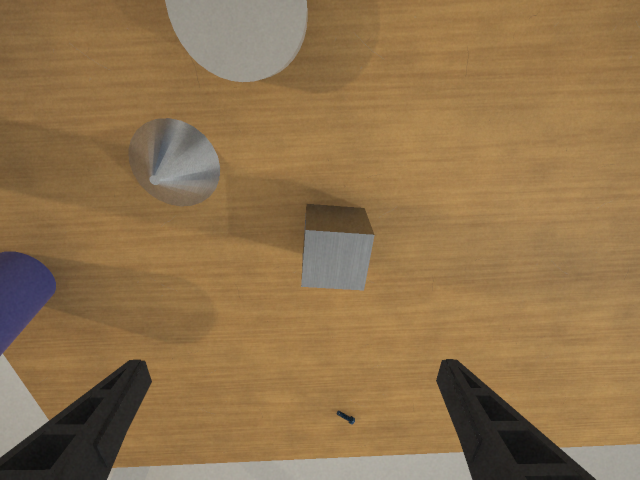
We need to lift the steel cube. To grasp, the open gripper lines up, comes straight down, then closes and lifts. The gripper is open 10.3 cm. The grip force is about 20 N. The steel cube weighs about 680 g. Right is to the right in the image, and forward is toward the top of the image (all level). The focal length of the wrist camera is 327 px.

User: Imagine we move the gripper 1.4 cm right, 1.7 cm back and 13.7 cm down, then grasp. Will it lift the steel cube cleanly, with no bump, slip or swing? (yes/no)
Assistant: yes

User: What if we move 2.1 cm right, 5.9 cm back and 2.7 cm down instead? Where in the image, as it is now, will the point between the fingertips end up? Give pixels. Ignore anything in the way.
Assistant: (342, 404)

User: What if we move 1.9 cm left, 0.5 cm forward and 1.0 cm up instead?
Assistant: (235, 388)

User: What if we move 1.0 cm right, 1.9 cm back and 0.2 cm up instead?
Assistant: (323, 408)

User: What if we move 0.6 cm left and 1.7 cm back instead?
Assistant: (281, 401)

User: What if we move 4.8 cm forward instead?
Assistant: (290, 253)

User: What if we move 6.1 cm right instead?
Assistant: (465, 367)

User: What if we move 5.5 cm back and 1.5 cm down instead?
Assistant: (301, 424)
